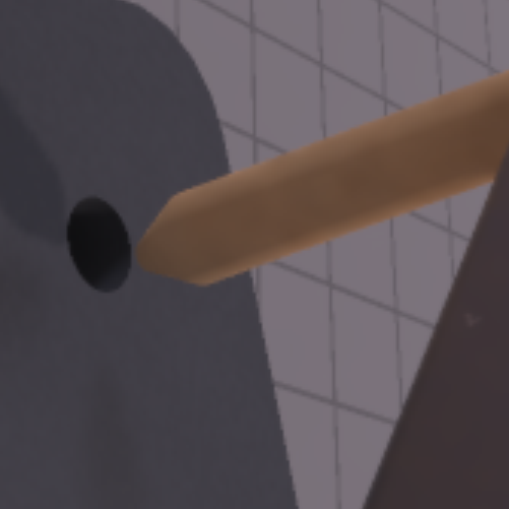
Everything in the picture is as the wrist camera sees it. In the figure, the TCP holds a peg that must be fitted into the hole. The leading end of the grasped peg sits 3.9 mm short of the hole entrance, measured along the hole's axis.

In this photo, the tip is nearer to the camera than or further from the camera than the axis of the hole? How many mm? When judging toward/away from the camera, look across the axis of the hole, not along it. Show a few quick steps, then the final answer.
Tip at (145, 256), hole at (99, 244)
Gap along the axis ≈ 3.9 mm
Pushed straight in, it lands at (90, 273)
Its miss has a component of 17.4 px nearer to the camera
Scale that way ≈ 10.99 px/mm
Offset = 17.4 / 10.99 = 1.6 mm
Answer: 1.6 mm nearer
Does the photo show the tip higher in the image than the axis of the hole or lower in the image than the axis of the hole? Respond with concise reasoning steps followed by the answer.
Tip at (145, 256), hole at (99, 244)
Gap along the axis ≈ 3.9 mm
Pushed straight in, it lands at (90, 273)
Its miss has a component of 25.1 px toward the bottom of the picture
Scale that way ≈ 17.44 px/mm
Offset = 25.1 / 17.44 = 1.4 mm
Answer: Lower
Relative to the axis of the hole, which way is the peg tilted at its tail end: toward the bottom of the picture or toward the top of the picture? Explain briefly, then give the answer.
Tip at (145, 256)
20 mm back along its center line: (450, 144)
If it were straight, that would be at (451, 160)
The difference has a component of 15.6 px toward the top of the picture
At about 18.41 px/mm, that's 15.6 / 18.41 = 0.8 mm
Its tail end leans asin(0.8 / 20) = 2° that way, so its tip points toward the bottom of the picture
Answer: Up
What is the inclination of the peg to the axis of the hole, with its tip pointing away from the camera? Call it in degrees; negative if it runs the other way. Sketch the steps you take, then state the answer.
If it were straight, the peg would be seen about 55° from end-on
It's seen about 56° from end-on
Its tail end leans 56 - 55 = 1° further from the camera, so its tip points nearer to the camera
Answer: -1
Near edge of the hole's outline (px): (70, 253)
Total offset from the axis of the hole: 2.1 mm
